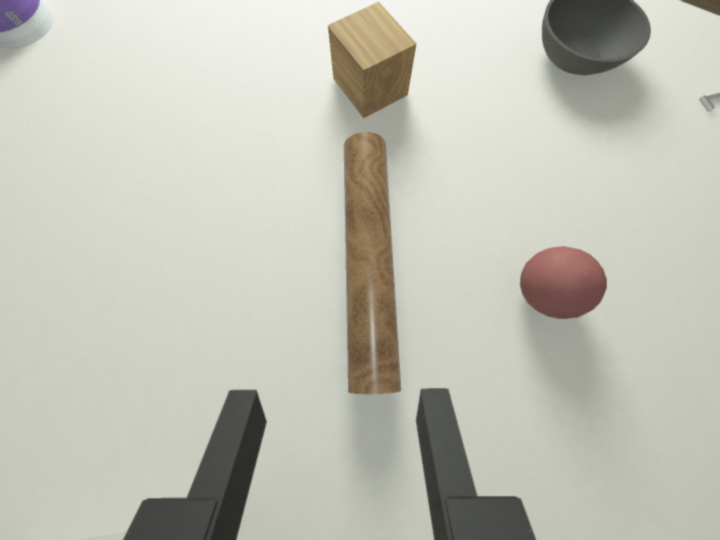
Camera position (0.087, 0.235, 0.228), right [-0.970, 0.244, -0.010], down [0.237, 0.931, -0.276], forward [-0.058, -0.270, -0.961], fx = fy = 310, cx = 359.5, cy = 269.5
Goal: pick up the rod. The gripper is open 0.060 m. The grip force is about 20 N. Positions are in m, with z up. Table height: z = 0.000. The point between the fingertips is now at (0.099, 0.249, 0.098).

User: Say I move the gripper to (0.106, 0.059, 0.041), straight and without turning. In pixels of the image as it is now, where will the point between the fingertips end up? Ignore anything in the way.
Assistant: (277, 122)

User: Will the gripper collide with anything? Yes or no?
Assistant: No

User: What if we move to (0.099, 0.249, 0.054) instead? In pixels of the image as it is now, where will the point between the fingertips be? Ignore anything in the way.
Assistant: (346, 392)

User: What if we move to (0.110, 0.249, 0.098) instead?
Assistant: (311, 411)

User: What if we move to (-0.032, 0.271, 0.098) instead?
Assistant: (677, 375)

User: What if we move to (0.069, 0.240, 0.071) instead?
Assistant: (400, 360)
